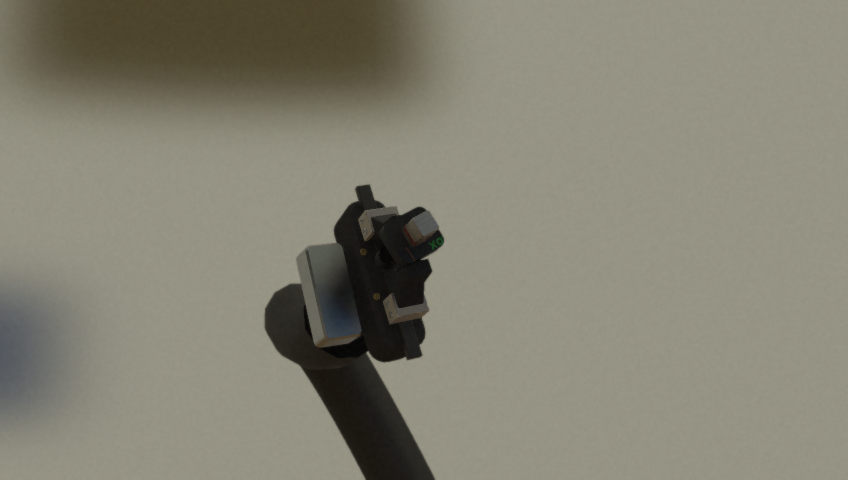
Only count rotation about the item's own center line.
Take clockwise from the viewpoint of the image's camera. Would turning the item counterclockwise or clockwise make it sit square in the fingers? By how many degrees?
17° clockwise
